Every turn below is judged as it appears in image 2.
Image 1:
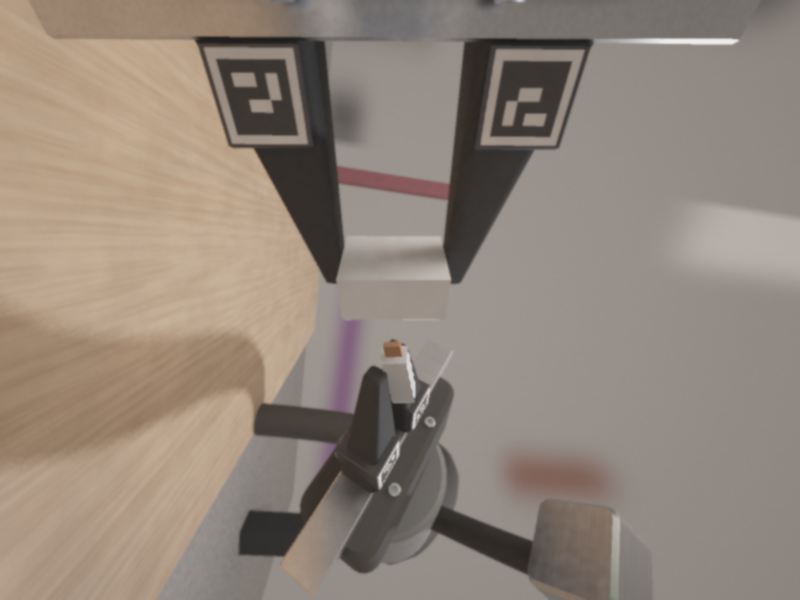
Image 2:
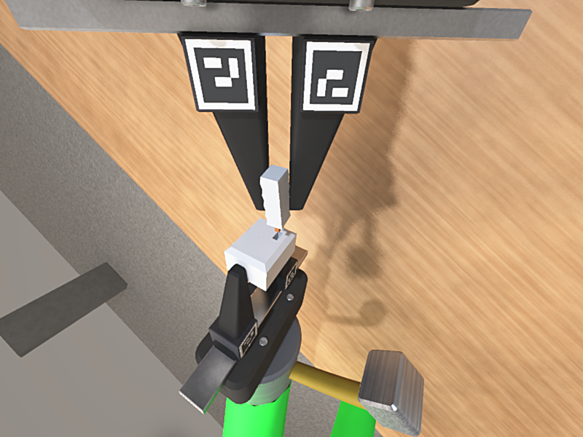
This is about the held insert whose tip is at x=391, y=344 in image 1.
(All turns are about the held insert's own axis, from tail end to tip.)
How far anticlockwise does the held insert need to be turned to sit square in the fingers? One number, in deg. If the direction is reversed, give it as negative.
27
